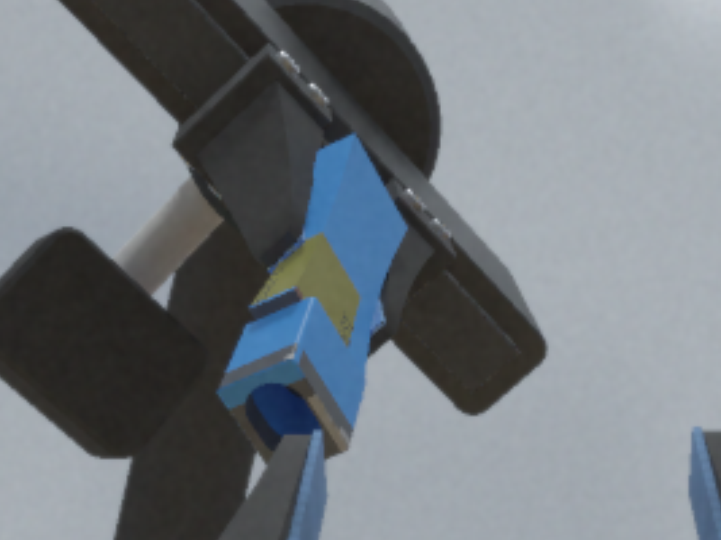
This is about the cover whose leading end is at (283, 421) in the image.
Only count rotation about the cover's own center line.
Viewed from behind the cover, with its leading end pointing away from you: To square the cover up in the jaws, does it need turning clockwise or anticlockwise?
clockwise

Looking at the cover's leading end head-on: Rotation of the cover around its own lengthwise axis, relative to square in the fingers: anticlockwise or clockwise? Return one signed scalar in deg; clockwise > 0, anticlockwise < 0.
14.4

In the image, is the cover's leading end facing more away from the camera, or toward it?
toward
